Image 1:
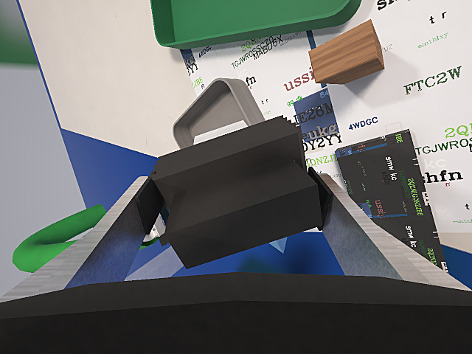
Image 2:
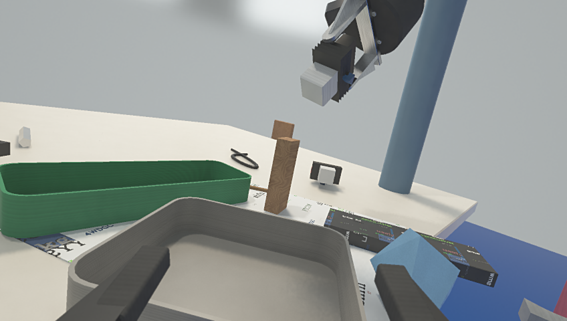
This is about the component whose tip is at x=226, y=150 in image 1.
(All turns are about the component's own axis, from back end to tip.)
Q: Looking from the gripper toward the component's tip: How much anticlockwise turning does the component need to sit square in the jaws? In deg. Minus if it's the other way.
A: -16
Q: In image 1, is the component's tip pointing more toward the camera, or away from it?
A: Away
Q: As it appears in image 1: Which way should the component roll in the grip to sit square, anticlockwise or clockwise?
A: Clockwise
